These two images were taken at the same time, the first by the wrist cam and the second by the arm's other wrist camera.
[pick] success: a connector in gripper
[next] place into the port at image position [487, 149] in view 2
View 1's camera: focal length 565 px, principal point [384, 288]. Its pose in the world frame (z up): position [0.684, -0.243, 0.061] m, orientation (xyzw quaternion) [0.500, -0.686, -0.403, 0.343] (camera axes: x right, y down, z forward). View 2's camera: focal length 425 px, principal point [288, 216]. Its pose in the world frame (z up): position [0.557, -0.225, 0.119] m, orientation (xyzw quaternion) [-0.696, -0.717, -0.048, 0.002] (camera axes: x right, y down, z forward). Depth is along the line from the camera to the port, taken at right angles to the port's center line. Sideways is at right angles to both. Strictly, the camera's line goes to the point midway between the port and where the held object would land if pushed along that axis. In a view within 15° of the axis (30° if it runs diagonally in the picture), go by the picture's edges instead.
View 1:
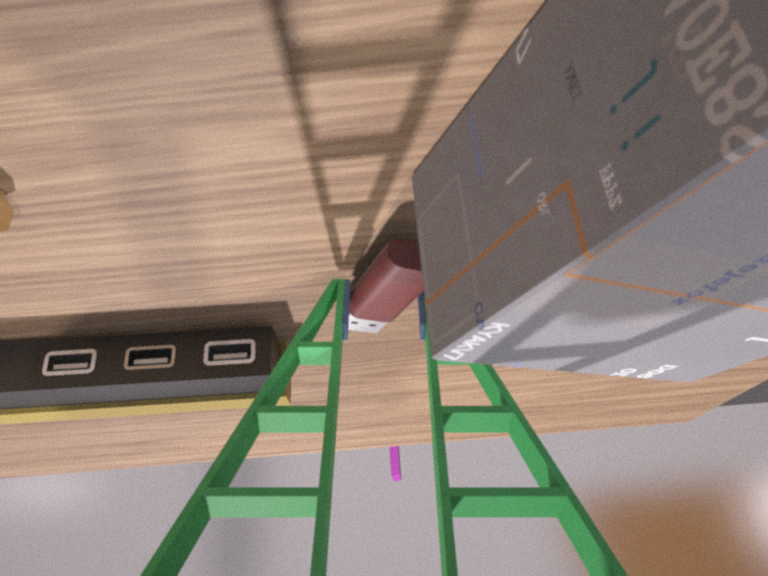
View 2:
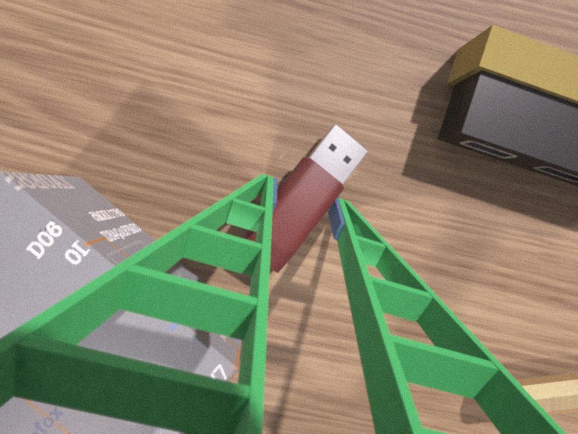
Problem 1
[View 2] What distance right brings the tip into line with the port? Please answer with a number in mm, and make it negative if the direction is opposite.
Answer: +36.9
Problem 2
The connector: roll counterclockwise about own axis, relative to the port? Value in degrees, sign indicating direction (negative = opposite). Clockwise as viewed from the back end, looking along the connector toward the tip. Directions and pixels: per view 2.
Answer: -3.8
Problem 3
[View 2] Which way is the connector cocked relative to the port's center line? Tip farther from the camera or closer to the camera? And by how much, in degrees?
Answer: 8.3° farther
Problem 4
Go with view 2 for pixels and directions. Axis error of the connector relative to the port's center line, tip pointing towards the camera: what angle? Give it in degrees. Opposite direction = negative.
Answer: -8.3
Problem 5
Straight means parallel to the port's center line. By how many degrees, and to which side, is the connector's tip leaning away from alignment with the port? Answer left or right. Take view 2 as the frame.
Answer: 18.7 degrees, right
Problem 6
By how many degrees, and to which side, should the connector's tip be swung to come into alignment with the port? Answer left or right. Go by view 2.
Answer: 18.7 degrees, left
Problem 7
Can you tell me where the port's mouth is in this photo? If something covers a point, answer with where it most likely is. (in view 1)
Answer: [229, 352]
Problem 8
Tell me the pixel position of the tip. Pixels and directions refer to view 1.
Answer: [357, 323]
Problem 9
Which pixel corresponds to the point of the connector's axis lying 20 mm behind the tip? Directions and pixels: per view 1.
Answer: [381, 295]
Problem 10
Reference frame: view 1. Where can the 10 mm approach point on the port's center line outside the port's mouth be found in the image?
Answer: [220, 340]
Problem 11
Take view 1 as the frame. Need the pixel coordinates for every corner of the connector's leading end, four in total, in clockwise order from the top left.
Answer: [337, 313], [377, 319], [377, 333], [336, 328]
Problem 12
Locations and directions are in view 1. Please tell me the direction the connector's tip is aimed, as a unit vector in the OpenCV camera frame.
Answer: [-0.35, 0.41, 0.84]
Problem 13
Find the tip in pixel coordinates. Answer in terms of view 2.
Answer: [350, 138]
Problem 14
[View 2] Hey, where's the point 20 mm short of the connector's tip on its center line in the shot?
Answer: [307, 194]
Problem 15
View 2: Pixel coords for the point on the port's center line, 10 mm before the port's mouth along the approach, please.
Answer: [476, 183]
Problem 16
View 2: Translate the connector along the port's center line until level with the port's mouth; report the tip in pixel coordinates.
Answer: [359, 109]
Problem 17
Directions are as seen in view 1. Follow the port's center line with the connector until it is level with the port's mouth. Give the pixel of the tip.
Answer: [358, 334]
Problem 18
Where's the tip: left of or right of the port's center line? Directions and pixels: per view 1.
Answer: right
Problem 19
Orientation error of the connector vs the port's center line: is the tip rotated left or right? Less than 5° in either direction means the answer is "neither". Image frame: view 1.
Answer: left
